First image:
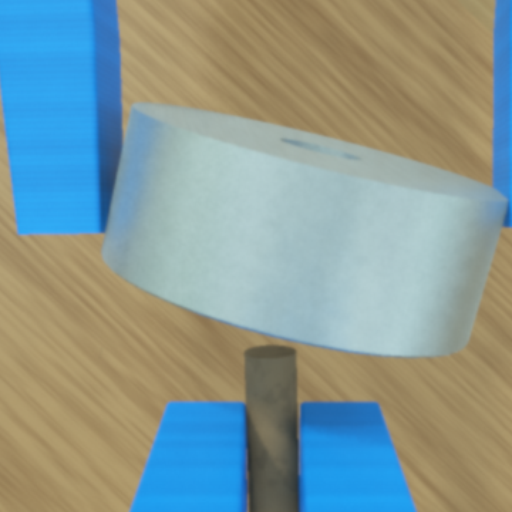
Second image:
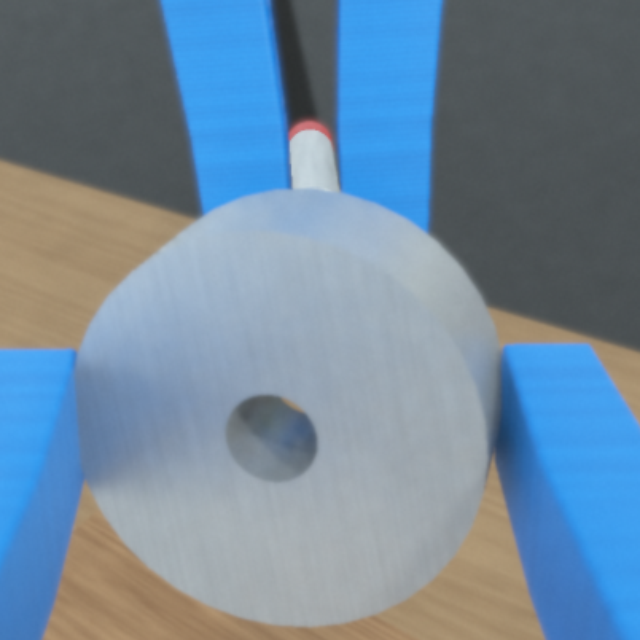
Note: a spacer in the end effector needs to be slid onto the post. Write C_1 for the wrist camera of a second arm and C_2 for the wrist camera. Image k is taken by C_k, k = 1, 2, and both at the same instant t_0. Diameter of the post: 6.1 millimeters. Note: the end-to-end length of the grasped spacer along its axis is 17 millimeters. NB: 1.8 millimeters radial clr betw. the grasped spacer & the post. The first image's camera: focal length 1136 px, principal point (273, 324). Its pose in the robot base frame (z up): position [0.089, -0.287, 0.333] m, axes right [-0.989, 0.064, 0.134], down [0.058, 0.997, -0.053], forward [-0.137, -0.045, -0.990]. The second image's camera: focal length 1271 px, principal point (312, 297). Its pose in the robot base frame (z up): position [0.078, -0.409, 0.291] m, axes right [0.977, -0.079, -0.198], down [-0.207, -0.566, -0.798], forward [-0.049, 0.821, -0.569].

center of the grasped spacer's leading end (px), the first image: (285, 293)
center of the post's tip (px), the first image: (270, 351)
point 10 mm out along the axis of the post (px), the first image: (268, 267)
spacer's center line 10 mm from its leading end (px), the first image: (306, 210)
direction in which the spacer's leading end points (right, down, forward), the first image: [-0.23, 0.94, 0.24]
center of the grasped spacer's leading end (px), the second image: (311, 375)
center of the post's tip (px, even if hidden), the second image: (326, 340)
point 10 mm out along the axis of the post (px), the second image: (329, 372)
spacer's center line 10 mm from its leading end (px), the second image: (289, 410)
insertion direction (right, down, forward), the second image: [-0.02, -0.32, 0.95]
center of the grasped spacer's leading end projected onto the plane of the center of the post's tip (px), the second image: (310, 354)
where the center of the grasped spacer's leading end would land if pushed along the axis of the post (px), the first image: (286, 347)

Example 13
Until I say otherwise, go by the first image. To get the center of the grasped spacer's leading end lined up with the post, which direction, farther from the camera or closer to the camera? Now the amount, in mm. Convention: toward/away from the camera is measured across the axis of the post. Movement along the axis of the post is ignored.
1.5 mm closer

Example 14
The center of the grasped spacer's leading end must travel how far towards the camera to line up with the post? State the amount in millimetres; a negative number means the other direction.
1.5

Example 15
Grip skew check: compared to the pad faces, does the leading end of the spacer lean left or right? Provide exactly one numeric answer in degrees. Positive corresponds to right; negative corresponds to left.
-15

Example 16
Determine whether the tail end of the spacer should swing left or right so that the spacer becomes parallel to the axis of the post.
left

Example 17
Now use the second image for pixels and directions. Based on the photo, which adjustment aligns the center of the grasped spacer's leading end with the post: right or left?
right
